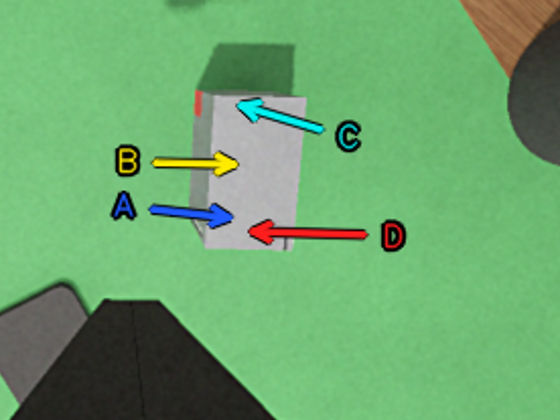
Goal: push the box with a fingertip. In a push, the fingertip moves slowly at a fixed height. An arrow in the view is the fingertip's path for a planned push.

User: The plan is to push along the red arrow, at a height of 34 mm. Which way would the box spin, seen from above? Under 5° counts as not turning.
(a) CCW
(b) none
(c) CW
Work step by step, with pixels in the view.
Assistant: The push goes from (363, 234) to (253, 231).
In the view, it goes mostly left.
The center of mass is at (240, 164).
The push's line passes below the center of mass.
Pushing left, below the center of mass, turns it clockwise.
Answer: c
